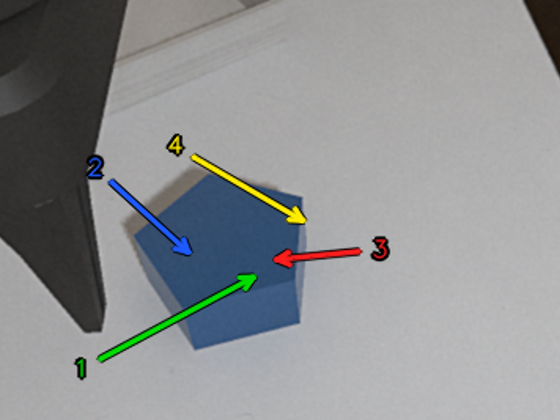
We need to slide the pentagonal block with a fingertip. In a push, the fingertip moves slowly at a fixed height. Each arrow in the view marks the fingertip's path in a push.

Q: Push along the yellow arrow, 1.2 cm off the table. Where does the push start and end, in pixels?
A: From (193, 157) to (302, 220)

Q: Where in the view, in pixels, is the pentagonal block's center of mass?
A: (229, 259)

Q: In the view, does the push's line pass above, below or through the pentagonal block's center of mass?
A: Above it

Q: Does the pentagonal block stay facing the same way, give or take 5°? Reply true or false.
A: false
